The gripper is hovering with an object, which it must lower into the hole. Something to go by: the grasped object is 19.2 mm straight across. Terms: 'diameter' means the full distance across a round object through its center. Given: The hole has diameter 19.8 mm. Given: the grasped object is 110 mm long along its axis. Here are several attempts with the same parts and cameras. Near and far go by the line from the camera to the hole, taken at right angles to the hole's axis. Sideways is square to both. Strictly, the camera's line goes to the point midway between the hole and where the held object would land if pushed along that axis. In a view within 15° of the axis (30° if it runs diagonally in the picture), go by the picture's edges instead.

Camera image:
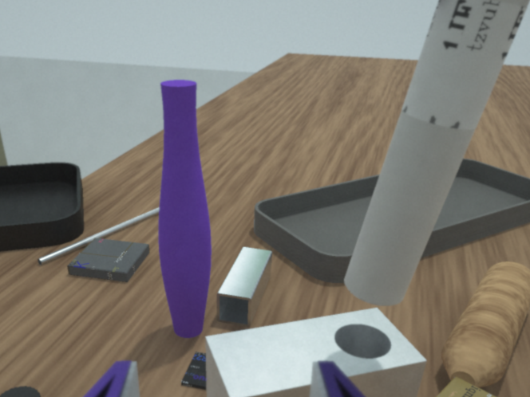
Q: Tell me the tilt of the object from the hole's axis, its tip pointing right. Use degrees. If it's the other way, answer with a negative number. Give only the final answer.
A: -9
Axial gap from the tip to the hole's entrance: 25.1 mm

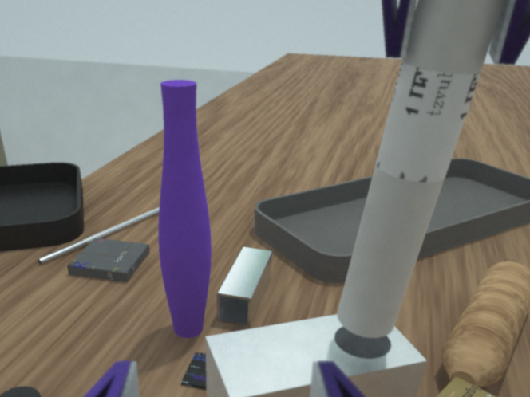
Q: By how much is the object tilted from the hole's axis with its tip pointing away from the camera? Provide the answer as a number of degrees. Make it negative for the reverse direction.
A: 0
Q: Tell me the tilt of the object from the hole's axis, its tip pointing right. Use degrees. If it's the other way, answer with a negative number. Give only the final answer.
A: -5
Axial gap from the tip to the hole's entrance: 9.4 mm

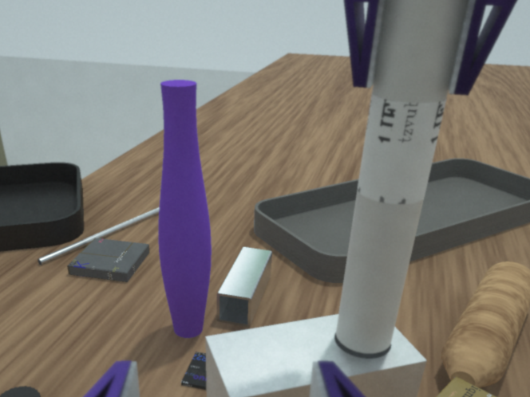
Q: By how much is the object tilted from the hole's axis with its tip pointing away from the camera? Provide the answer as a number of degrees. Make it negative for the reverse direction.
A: 0
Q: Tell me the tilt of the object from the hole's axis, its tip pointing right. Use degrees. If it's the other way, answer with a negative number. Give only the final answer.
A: 0
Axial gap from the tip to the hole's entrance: 1.1 mm

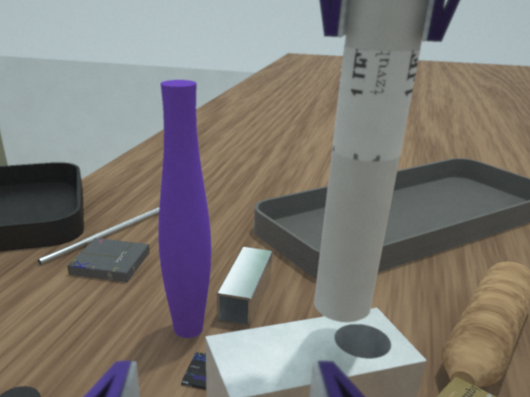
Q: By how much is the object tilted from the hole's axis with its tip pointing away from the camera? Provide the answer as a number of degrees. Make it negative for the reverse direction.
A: 0
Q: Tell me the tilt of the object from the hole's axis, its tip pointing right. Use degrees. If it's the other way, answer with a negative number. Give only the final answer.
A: 0
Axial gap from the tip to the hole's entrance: 12.8 mm

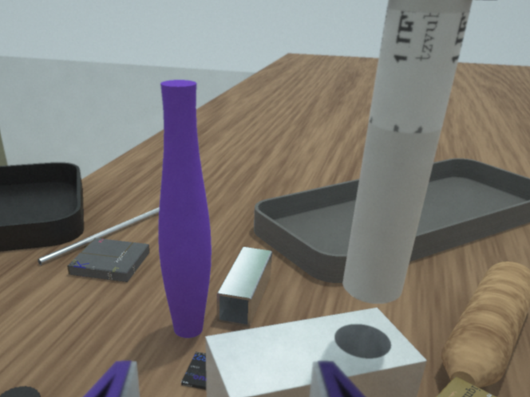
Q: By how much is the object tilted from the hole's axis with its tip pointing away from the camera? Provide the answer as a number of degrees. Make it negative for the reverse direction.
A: +2
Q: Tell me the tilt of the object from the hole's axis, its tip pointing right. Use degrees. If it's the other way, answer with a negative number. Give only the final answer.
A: -1
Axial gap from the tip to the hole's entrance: 21.8 mm

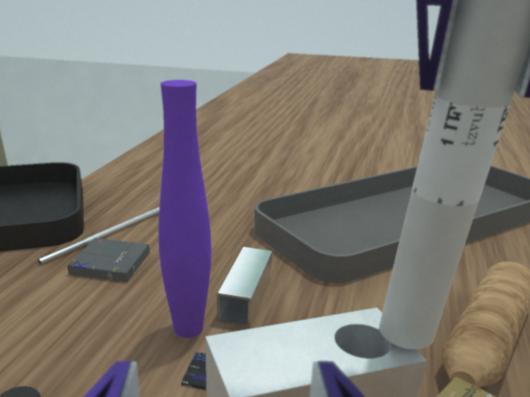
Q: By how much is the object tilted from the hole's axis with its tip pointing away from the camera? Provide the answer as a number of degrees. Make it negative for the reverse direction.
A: +2
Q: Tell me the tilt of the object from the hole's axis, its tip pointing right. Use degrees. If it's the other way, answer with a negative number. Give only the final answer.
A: -2
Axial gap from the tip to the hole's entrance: 0.5 mm

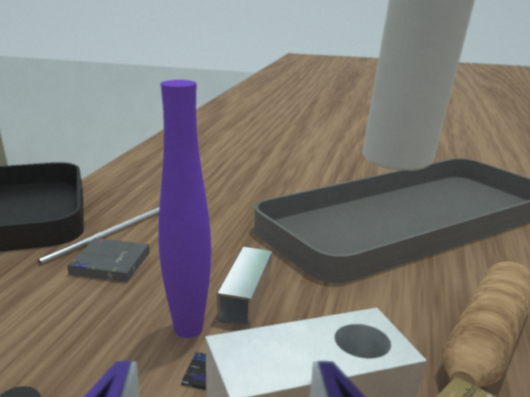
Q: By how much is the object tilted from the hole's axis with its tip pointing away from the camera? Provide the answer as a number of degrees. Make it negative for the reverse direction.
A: +2
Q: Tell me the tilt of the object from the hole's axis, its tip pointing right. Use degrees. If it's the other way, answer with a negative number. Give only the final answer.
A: -1
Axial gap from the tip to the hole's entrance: 67.4 mm

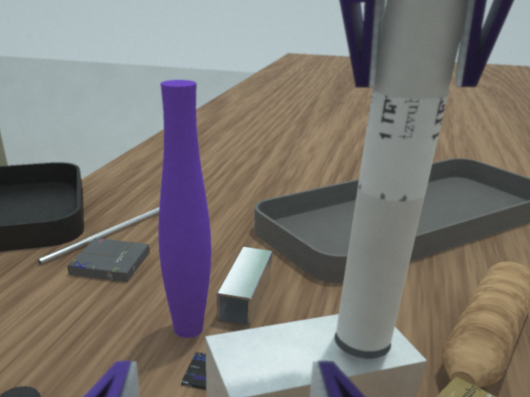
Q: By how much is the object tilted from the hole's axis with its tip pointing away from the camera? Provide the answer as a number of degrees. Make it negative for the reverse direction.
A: 0
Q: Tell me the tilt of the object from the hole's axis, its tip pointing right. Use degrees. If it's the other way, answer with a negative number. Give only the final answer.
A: 0
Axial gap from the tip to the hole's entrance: 2.2 mm
